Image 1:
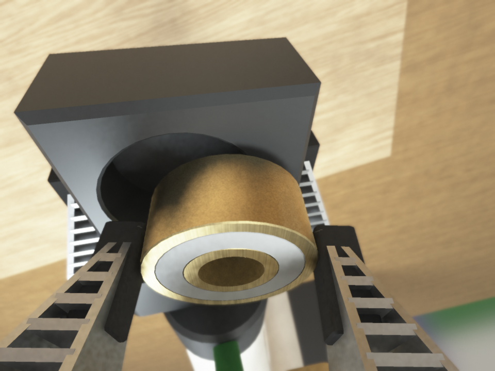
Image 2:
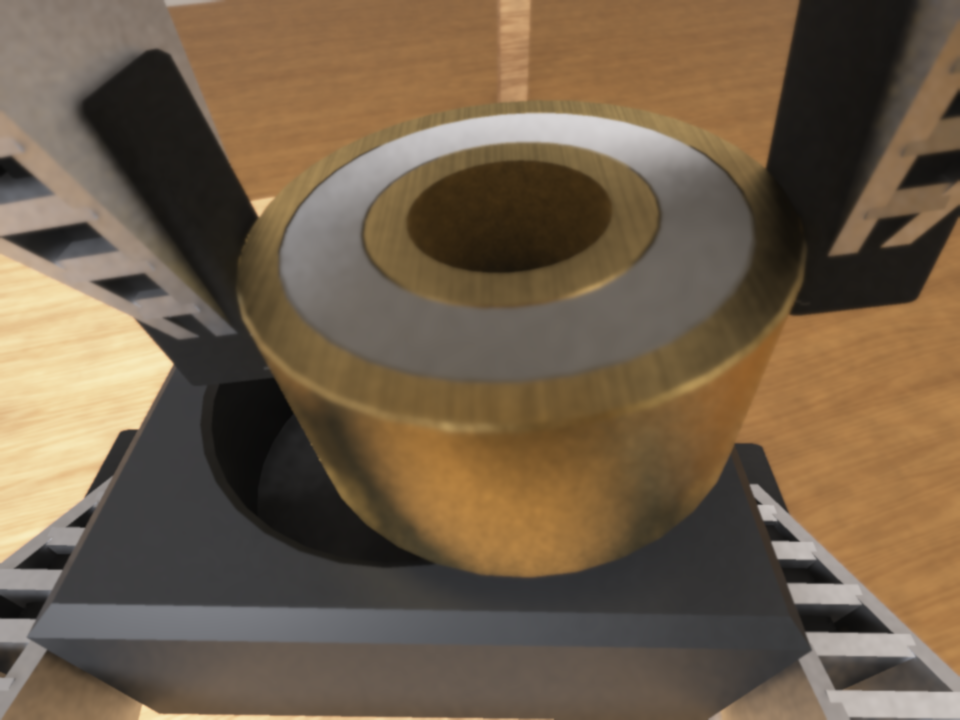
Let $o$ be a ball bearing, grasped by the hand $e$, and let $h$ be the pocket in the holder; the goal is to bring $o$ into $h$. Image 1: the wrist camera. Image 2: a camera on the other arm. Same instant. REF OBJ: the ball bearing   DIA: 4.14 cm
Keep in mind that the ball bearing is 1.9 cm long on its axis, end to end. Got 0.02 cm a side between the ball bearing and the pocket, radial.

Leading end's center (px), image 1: (228, 209)
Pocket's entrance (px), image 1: (184, 196)
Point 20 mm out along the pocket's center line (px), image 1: (189, 262)
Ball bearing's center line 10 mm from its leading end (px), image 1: (230, 240)
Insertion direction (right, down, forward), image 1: [-0.21, -0.72, 0.66]
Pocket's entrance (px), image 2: (409, 375)
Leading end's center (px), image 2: (518, 373)
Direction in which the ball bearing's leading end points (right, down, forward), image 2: [0.09, 0.68, 0.72]
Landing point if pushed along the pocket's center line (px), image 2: (514, 400)
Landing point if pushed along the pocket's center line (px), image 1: (226, 198)

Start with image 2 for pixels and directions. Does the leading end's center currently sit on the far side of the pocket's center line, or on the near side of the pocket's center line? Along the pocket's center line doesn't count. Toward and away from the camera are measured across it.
Near side

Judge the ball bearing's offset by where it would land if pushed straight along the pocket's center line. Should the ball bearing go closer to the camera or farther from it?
Farther

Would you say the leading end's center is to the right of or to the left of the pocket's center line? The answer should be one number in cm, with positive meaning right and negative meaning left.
1.15

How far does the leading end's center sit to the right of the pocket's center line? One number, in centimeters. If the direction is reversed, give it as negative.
1.15

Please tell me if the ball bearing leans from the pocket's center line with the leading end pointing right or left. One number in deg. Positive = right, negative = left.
7

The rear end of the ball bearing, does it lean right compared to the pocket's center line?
No

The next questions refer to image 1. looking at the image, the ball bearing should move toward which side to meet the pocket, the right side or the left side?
the left side

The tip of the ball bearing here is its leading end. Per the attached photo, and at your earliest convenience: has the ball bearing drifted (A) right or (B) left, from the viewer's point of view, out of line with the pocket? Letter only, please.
A

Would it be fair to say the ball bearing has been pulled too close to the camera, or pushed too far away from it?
pushed

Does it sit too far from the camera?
Yes.
